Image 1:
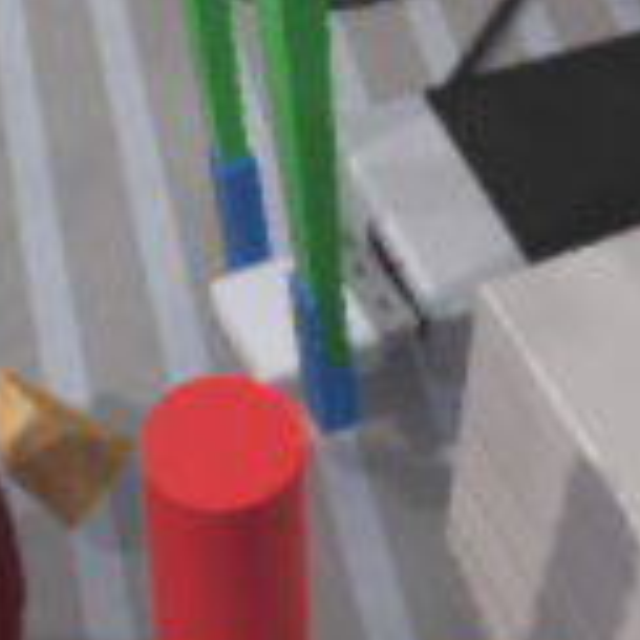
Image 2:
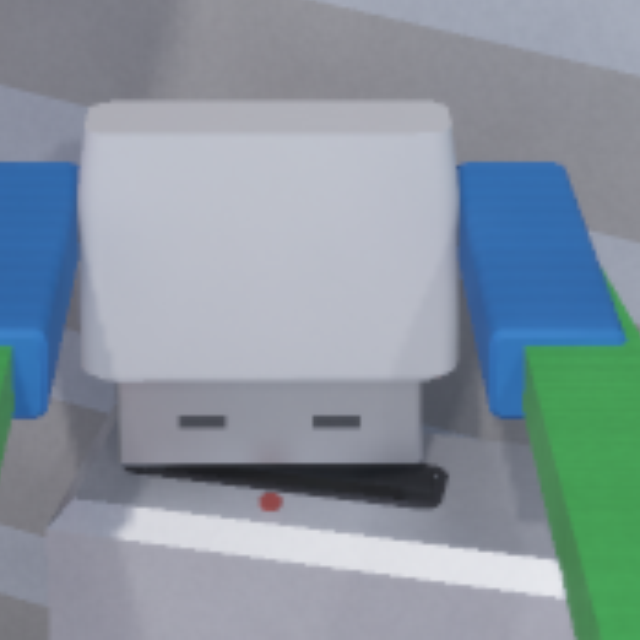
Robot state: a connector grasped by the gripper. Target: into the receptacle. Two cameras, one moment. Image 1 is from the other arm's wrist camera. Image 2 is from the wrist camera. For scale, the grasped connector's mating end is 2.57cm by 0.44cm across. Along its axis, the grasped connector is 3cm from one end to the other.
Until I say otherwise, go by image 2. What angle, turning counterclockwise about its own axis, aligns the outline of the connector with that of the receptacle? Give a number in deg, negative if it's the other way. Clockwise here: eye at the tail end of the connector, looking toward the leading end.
-13

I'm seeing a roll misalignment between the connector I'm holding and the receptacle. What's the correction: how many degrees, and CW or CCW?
13° CW

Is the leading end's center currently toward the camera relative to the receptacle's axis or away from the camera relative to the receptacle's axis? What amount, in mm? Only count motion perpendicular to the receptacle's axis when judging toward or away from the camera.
0 mm

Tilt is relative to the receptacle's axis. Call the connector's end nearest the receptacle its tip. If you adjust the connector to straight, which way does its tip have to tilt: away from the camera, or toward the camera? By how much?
Away from the camera, 2 degrees

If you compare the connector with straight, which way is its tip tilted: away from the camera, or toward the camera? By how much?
Toward the camera, 2 degrees

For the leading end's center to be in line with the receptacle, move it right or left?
right

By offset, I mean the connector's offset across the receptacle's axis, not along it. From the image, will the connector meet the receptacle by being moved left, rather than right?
No

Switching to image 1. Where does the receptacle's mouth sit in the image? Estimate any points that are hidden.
(397, 281)

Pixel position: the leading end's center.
(392, 288)

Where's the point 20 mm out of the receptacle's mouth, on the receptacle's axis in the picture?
(296, 312)

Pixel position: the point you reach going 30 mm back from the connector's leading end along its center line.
(240, 341)

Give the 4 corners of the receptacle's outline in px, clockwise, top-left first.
(369, 223), (426, 325), (425, 341), (368, 240)

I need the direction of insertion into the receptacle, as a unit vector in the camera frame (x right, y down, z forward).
[0.93, -0.29, 0.25]

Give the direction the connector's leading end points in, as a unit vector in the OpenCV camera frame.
[0.92, -0.32, 0.22]

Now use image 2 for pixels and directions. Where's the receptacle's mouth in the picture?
(283, 469)

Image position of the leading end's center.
(269, 452)

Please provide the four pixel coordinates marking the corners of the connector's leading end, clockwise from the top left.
(121, 439), (417, 438), (421, 465), (117, 466)

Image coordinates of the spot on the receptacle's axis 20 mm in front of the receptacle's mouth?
(282, 255)

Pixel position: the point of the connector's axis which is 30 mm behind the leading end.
(268, 120)

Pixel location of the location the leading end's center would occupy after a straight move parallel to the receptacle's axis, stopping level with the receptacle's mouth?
(269, 467)

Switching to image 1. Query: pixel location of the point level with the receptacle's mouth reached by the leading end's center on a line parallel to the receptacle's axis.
(399, 286)
